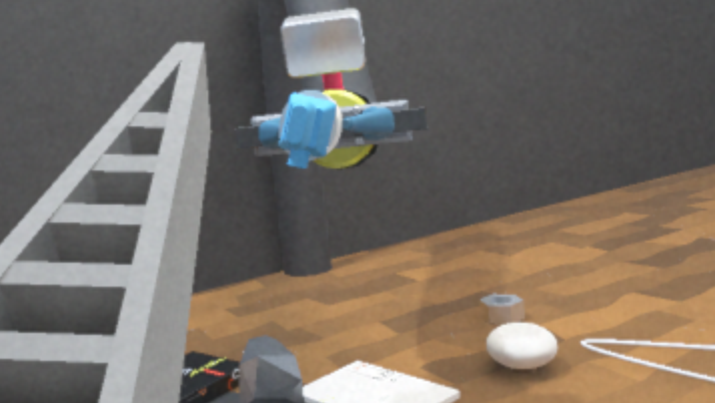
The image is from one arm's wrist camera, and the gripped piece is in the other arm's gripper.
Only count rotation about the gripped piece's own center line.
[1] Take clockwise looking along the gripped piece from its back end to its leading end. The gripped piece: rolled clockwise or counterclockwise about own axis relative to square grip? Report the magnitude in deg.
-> counterclockwise, 19 degrees

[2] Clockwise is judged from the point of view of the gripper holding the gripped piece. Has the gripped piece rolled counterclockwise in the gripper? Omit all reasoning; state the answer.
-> yes

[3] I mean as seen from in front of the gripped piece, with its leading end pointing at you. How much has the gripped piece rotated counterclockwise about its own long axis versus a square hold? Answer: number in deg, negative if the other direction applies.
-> -19

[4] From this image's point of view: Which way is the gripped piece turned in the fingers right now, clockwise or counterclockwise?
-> clockwise
